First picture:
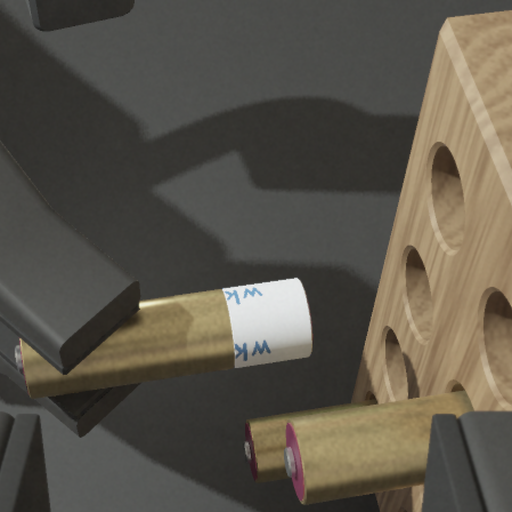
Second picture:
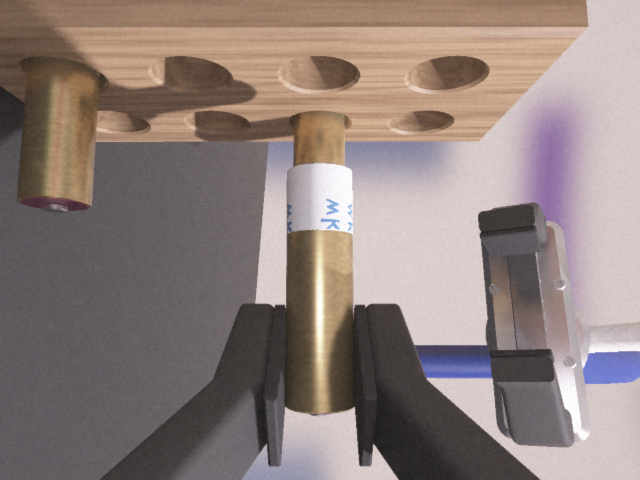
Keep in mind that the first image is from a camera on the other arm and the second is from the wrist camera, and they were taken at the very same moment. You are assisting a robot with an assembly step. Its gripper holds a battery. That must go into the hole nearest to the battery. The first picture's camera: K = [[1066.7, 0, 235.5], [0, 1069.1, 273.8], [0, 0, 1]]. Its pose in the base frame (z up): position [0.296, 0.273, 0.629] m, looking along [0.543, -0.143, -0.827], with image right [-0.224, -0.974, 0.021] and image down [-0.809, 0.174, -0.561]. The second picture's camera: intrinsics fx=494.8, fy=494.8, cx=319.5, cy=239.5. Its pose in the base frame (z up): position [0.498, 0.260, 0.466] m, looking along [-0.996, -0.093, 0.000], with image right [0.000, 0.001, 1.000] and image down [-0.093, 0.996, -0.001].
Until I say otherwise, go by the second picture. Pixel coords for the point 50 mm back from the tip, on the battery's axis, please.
[320, 407]
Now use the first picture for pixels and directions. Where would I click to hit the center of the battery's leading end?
[304, 317]
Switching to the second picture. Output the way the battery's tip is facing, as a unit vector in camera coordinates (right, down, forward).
[0.00, -0.99, 0.13]
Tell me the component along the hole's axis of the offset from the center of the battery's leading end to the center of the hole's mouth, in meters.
0.021 m
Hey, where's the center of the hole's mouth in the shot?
[318, 76]
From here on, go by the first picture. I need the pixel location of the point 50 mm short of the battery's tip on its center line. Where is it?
[24, 358]
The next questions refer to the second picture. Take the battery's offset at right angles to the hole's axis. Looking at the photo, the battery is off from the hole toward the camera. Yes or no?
No
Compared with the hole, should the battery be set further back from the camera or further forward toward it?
Further forward
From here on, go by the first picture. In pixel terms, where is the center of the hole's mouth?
[416, 294]
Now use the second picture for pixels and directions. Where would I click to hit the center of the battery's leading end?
[319, 171]
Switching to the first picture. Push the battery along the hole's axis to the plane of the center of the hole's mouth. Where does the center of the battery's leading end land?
[418, 300]
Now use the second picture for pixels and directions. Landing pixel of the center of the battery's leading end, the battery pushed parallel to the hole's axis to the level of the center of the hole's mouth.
[319, 79]
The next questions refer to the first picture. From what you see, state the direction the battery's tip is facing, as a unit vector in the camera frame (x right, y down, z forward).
[0.98, -0.14, 0.12]
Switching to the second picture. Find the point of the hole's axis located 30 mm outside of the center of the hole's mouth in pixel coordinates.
[318, 209]
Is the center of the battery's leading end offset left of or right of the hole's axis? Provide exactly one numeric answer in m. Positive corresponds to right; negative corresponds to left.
0.000
